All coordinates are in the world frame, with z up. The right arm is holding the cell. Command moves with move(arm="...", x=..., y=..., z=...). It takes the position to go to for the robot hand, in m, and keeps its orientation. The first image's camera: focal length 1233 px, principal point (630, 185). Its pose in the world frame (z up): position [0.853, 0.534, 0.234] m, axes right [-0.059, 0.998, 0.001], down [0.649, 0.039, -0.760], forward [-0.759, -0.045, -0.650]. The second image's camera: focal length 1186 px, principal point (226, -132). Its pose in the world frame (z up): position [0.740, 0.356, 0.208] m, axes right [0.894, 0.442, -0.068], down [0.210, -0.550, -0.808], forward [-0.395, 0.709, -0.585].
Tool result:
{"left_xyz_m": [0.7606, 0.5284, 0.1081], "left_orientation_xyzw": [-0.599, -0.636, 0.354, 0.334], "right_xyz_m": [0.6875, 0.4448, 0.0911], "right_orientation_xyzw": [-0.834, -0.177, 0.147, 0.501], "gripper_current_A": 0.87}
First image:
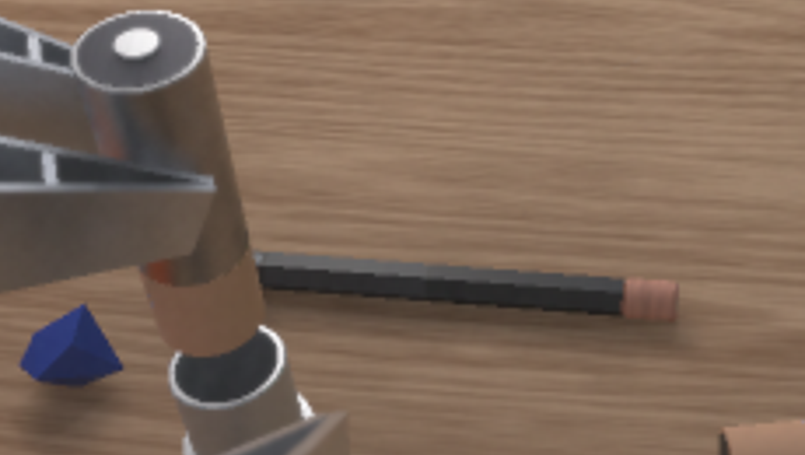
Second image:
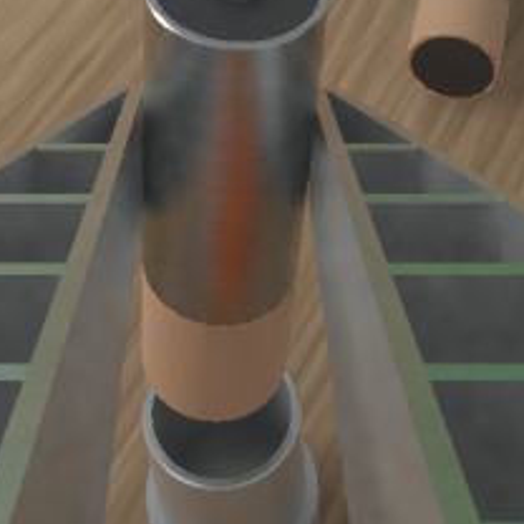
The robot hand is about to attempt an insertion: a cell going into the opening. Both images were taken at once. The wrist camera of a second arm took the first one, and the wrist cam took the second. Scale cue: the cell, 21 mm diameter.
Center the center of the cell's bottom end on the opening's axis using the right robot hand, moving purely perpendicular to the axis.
move(arm="right", x=0.6875, y=0.4448, z=0.0911)
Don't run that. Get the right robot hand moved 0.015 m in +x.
move(arm="right", x=0.7025, y=0.4448, z=0.0911)
